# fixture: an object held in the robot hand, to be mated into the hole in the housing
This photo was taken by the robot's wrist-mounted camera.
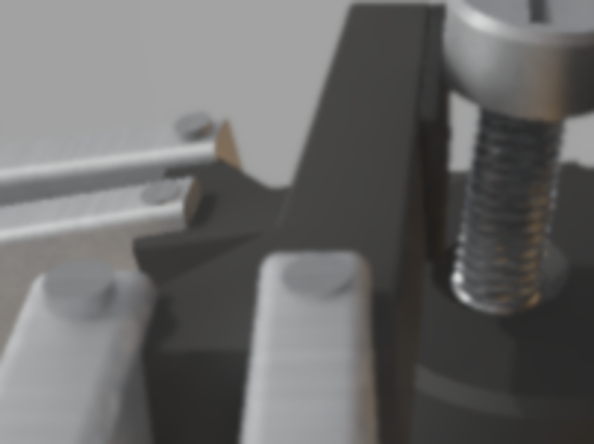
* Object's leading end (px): (496, 291)
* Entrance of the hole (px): (500, 270)
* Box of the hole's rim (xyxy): [450, 242, 549, 300]
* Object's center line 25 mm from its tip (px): (534, 36)
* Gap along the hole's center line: 2.7 mm
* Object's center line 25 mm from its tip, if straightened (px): (490, 45)
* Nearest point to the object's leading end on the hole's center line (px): (499, 246)
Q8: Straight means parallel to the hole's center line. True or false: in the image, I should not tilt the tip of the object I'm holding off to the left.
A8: True
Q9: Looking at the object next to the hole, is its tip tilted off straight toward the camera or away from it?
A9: Its tip is tilted off toward the camera.
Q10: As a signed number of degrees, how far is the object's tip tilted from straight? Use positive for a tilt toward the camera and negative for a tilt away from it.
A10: +5°
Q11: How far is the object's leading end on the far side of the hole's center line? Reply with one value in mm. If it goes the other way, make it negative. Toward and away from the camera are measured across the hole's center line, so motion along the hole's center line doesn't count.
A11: -7.2
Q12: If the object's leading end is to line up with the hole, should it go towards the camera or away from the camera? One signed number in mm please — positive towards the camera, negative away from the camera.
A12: -7.2
